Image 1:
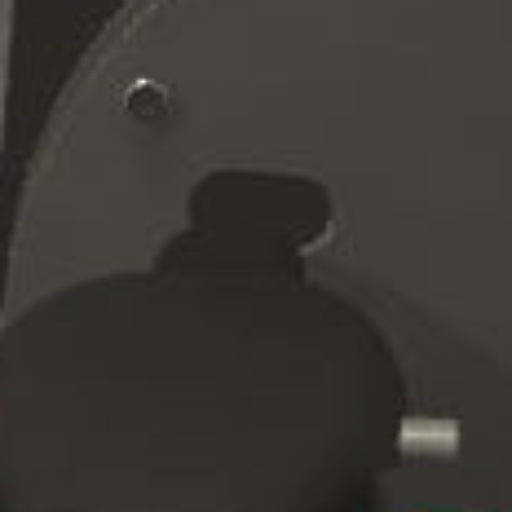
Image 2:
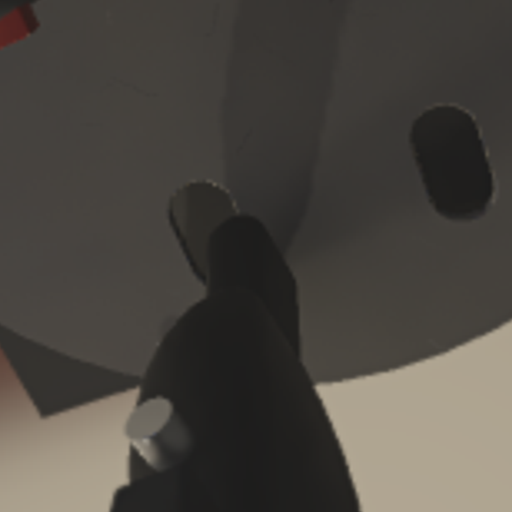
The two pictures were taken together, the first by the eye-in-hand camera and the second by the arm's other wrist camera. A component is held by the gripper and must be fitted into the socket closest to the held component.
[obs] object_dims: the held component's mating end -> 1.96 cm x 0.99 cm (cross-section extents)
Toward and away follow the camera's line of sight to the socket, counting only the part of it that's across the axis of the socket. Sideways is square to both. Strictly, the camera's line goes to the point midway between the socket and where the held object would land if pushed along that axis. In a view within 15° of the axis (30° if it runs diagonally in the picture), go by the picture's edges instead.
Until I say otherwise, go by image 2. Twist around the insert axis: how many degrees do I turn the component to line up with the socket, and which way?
5°, clockwise

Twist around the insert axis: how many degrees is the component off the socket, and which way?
5°, counterclockwise

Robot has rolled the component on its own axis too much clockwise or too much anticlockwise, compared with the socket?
anticlockwise

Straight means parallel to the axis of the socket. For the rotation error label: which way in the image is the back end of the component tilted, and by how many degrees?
Right, 6°

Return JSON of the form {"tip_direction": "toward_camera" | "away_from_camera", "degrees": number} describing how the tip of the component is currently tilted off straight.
{"tip_direction": "toward_camera", "degrees": 9}

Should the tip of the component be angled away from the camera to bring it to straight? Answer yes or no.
yes

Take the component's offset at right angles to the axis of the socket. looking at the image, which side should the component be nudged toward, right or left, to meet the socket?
left

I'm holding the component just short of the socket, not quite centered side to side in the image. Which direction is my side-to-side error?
Rightward.
